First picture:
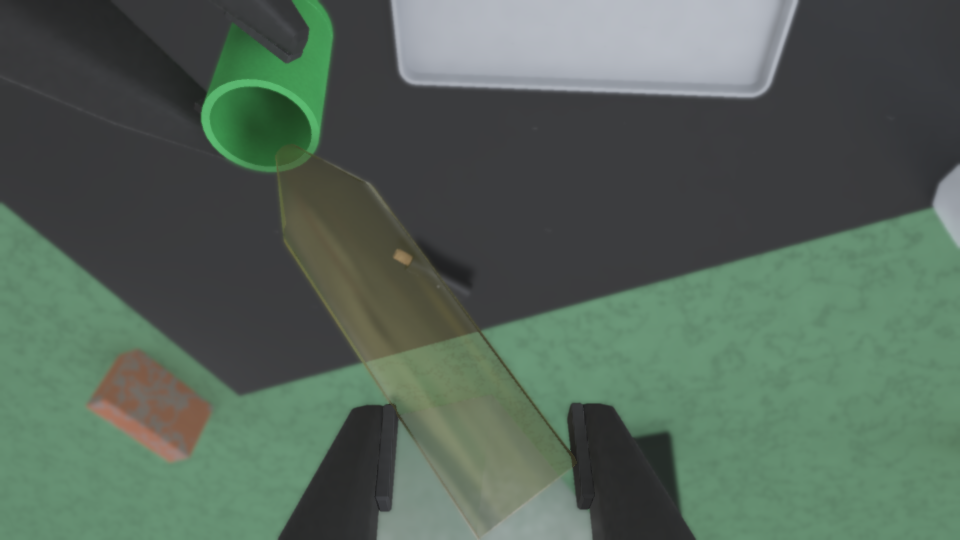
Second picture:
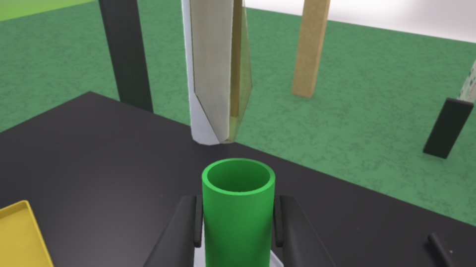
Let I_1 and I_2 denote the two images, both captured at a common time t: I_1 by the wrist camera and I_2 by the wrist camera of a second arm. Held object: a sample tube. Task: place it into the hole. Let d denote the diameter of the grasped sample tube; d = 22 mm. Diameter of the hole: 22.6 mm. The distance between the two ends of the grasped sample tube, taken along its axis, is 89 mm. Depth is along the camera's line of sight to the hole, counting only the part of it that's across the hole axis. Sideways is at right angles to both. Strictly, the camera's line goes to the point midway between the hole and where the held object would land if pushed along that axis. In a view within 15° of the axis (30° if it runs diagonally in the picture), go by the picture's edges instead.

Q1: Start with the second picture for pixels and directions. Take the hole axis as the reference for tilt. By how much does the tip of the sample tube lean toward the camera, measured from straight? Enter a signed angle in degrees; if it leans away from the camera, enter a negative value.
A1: 34°
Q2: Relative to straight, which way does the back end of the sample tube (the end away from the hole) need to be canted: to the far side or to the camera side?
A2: Camera side
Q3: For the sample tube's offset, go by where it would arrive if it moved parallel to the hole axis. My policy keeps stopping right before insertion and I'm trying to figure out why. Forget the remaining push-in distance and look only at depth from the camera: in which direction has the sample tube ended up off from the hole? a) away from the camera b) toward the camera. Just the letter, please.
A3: a
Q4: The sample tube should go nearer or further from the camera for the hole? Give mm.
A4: Nearer, 5.8 mm.
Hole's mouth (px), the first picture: (261, 128)
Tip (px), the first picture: (287, 153)
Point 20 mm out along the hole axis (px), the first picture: (247, 186)
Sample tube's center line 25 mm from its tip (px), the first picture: (344, 235)
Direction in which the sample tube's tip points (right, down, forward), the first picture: [-0.58, -0.75, 0.33]
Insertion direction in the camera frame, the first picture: [-0.08, -0.76, 0.65]
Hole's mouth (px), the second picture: (238, 174)
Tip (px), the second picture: (227, 142)
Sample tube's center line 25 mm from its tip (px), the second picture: (222, 77)
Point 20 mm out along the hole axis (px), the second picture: (239, 122)
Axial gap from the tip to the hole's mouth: 10.2 mm
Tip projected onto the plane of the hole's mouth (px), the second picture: (227, 166)
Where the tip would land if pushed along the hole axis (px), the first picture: (292, 125)
